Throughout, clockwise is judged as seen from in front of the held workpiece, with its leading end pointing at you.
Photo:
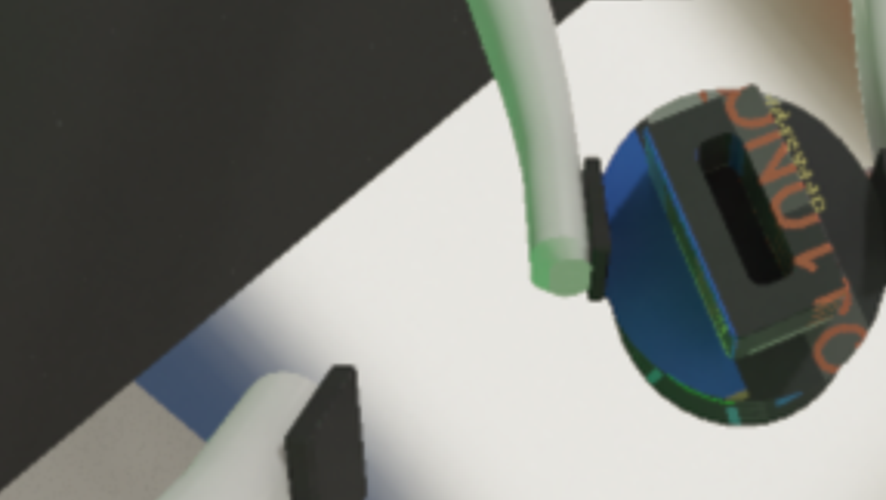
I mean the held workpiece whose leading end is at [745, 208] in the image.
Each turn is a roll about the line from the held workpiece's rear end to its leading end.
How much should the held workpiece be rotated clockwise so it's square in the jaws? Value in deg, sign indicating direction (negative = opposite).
18.4
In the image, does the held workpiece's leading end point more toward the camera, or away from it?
Toward
